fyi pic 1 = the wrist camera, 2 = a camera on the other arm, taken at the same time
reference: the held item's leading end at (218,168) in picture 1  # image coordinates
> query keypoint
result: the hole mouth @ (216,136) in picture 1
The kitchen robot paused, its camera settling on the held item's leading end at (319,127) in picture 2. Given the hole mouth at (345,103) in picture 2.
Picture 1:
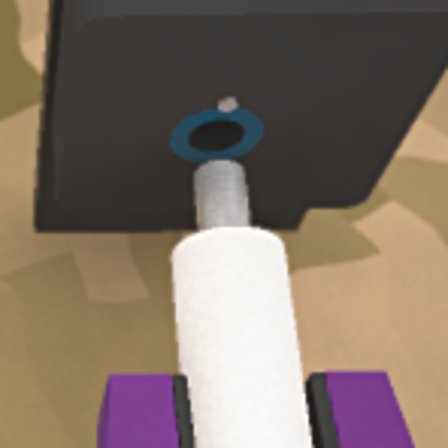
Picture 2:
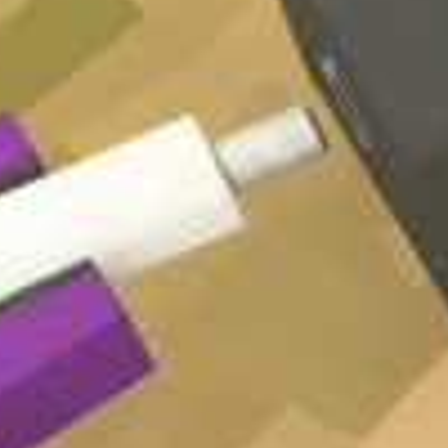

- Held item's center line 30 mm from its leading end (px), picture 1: (246,427)
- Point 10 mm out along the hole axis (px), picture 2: (255,146)
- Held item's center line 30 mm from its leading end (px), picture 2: (38,248)
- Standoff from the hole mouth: 3.3 mm
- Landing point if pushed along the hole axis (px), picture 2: (349,113)
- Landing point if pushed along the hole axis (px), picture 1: (214,144)
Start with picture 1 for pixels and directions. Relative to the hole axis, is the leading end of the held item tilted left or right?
Right
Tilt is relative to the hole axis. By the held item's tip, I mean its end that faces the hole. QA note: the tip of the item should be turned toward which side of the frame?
Left
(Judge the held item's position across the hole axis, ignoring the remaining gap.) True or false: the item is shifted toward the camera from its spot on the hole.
False
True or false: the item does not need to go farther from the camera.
True
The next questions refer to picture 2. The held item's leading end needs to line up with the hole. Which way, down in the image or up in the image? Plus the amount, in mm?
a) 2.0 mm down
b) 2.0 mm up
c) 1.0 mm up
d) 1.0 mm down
c
